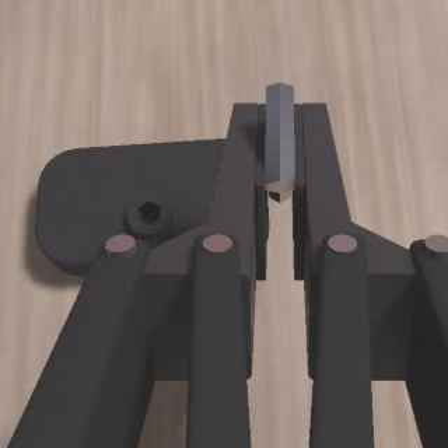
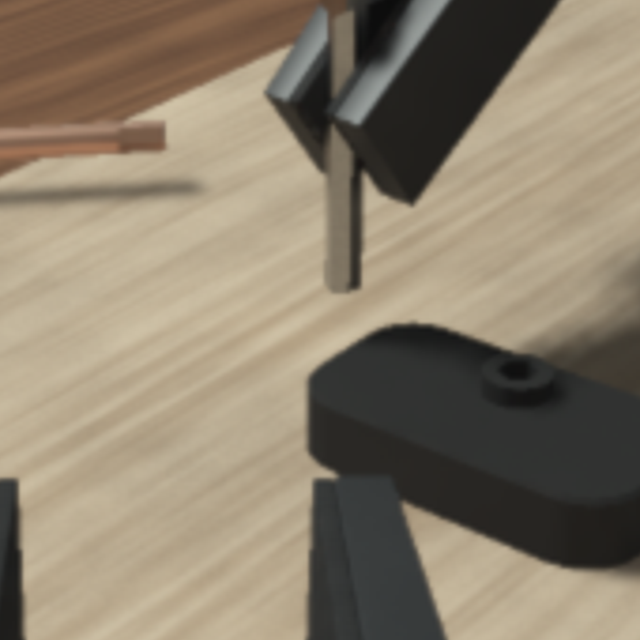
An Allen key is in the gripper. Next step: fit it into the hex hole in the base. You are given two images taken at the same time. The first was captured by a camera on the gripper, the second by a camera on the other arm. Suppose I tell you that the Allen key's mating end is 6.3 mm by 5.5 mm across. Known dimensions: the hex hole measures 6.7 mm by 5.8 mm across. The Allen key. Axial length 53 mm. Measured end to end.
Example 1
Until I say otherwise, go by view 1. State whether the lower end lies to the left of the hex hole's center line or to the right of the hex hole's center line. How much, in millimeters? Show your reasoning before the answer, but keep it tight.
Lower end at [279, 192], hex hole at [149, 212]
Gap along the axis ≈ 4.7 mm
Pushed straight in, it lands at [279, 198]
Its miss has a component of 130.6 px to the right
Scale that way ≈ 3.88 px/mm
Offset = 130.6 / 3.88 = 33.7 mm
Final answer: 33.7 mm right
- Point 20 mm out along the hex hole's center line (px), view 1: [136, 185]
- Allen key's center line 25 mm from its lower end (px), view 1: [279, 153]
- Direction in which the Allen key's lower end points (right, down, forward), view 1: [0.00, 0.41, 0.91]
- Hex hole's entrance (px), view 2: [517, 370]
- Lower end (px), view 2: [342, 287]
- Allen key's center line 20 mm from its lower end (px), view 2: [344, 175]
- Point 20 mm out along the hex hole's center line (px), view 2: [526, 256]
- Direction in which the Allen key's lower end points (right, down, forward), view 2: [0.04, 0.81, 0.58]
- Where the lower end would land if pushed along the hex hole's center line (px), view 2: [342, 312]

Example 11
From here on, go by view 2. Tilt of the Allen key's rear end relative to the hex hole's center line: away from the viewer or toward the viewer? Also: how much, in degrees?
0°

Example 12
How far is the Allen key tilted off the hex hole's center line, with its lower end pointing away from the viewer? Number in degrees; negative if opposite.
0
